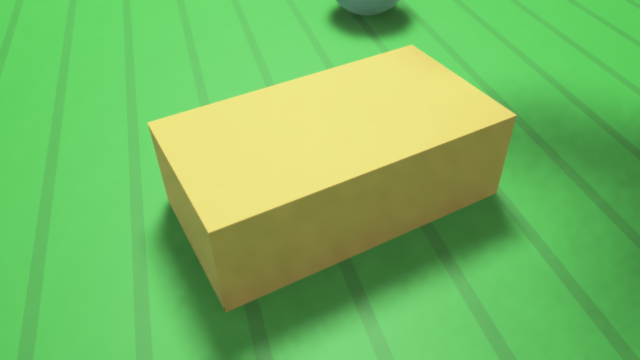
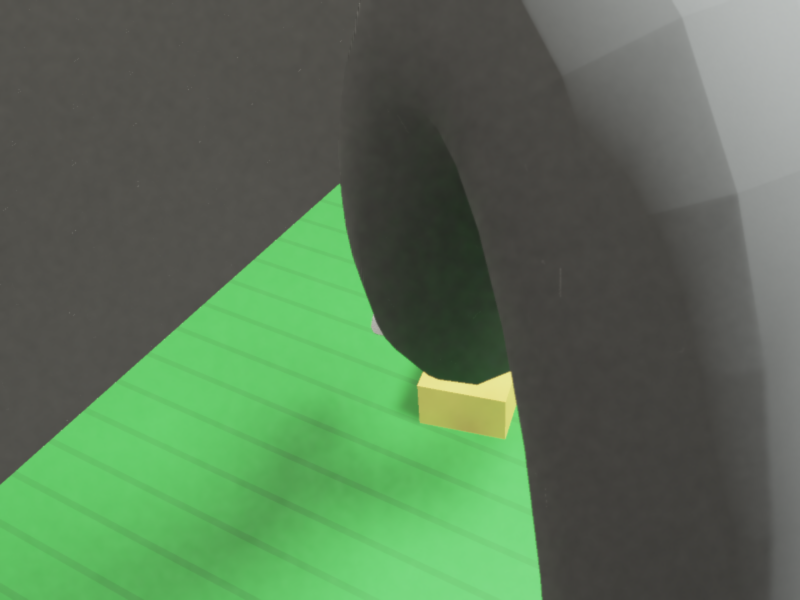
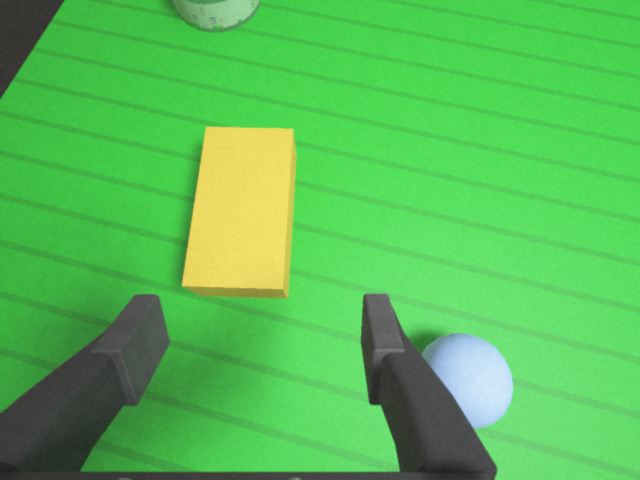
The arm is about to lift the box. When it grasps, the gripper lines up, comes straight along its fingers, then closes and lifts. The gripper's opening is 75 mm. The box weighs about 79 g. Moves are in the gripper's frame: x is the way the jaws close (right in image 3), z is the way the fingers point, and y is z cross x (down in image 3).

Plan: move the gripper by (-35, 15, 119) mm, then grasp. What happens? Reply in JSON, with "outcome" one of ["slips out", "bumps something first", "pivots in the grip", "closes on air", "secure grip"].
{"outcome": "secure grip"}

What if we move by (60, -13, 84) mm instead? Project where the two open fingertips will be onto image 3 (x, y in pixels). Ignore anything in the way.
(320, 206) and (452, 206)

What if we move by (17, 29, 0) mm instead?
(218, 374) and (398, 374)
